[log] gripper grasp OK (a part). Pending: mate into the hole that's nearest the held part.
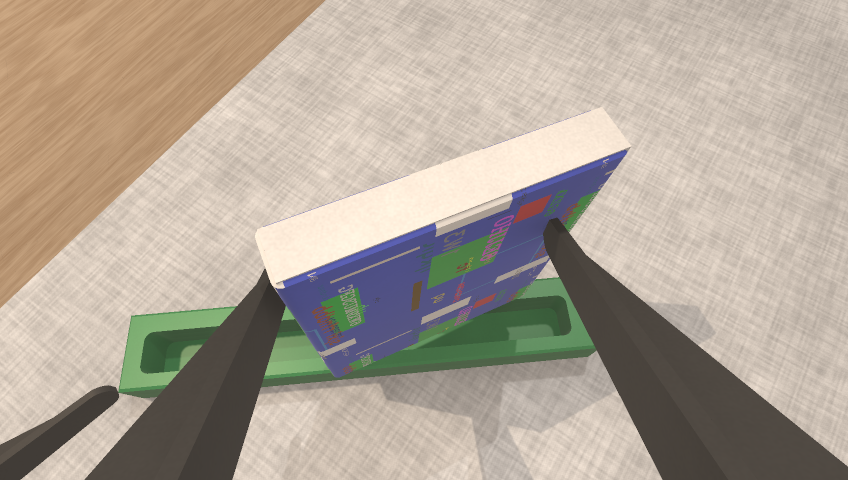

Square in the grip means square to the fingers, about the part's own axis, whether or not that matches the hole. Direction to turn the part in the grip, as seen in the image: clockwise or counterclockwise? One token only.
clockwise
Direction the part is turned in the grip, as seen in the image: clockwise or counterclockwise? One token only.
counterclockwise
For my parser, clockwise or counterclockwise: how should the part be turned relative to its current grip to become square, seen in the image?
clockwise
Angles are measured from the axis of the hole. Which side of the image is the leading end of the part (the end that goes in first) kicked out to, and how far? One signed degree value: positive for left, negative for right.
5°
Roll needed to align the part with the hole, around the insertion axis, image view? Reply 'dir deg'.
cw 20
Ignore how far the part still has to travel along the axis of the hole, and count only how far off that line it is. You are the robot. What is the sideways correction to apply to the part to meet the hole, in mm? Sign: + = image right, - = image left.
+17 mm
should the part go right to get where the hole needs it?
yes
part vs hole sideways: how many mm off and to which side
17 mm, left
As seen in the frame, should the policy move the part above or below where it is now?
Above
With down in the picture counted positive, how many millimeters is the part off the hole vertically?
1 mm
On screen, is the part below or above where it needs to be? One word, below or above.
below
